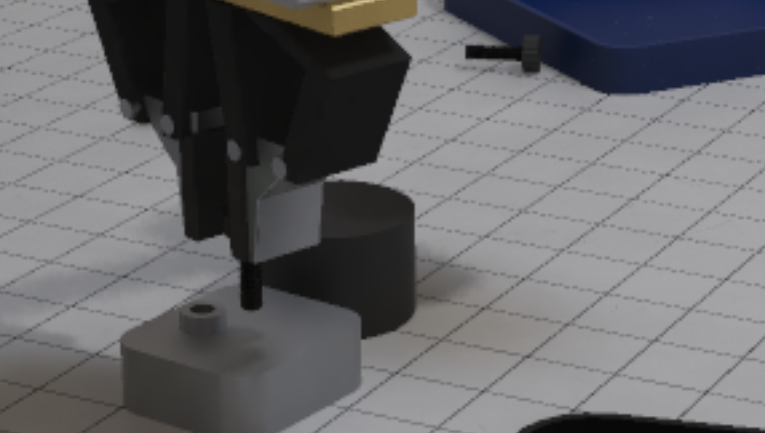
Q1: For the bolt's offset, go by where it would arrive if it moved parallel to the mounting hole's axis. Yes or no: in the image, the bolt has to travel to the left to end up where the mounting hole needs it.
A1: Yes
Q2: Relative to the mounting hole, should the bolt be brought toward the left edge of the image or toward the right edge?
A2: It should be brought toward the left edge.
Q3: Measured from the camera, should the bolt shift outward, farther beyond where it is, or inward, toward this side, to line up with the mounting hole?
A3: Outward
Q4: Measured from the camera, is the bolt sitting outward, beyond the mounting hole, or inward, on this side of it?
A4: Inward
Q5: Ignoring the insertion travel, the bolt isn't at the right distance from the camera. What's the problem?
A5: It's too close to the camera.
